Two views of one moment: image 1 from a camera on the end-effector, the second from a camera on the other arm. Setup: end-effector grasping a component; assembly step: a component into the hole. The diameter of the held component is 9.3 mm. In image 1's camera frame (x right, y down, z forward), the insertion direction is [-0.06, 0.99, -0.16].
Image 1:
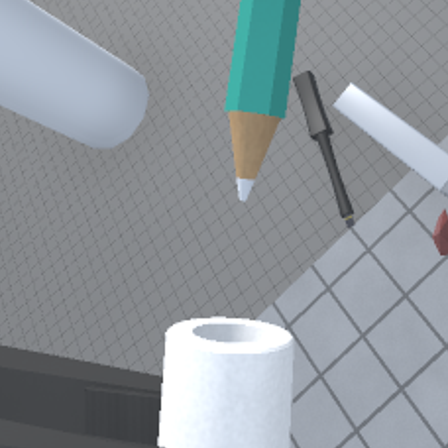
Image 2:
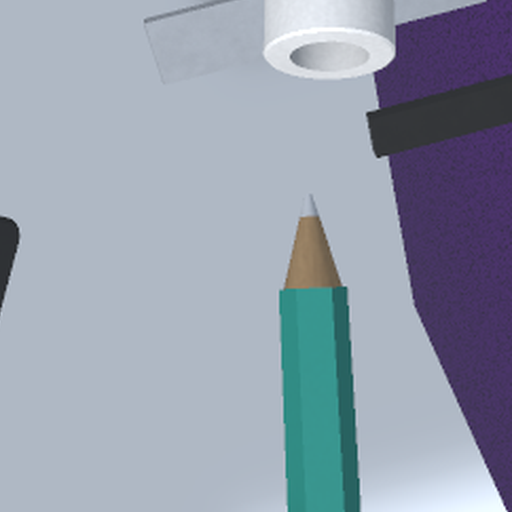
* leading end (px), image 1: x=242, y=200
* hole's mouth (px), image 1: x=230, y=332
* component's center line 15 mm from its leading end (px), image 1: x=256, y=100
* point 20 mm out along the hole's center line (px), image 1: x=238, y=195
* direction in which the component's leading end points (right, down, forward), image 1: [-0.14, 0.98, -0.16]
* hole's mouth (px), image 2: x=329, y=57
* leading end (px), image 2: x=308, y=194
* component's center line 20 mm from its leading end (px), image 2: x=315, y=343
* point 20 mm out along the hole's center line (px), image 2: x=331, y=193
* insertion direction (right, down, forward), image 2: [0.01, -0.95, 0.31]
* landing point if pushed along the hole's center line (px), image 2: x=308, y=64
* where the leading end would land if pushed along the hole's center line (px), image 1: x=234, y=340
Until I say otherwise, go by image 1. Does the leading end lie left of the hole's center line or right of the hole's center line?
right
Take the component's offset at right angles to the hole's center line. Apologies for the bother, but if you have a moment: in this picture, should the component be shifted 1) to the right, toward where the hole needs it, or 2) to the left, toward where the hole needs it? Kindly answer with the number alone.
2
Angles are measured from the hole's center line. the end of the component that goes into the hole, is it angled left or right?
left
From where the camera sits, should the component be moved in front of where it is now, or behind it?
behind
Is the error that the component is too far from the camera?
No
